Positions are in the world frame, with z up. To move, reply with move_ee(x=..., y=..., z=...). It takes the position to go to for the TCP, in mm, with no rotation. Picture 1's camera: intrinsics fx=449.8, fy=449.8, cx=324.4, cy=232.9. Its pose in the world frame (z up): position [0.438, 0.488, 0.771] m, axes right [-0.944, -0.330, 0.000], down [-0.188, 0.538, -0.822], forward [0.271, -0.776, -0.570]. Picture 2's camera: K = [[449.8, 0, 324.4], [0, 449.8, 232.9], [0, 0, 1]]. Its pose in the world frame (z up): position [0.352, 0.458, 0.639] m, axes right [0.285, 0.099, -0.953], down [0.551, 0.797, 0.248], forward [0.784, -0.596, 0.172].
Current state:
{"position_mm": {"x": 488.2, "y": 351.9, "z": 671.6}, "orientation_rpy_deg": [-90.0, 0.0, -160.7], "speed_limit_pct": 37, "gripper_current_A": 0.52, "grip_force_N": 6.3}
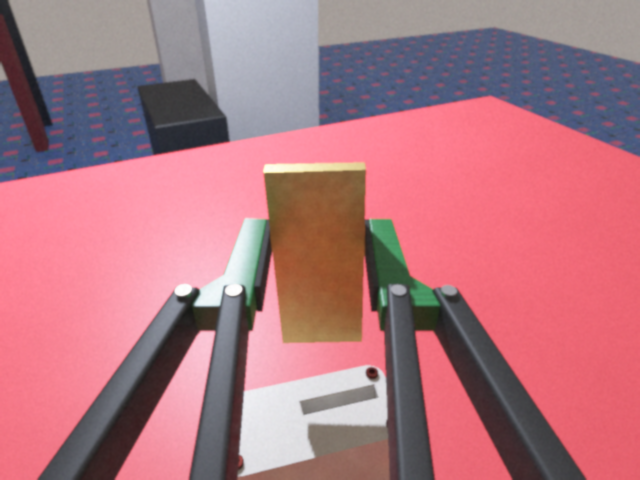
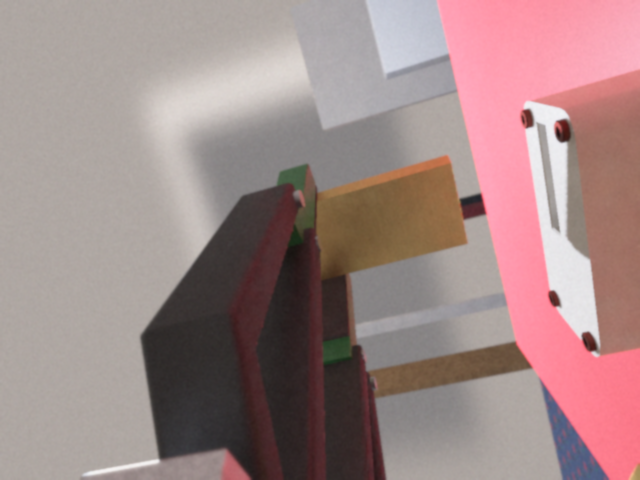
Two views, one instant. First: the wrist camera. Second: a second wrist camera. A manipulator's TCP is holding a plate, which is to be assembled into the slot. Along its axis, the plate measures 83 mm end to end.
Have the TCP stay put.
move_ee(x=488.2, y=351.9, z=671.6)
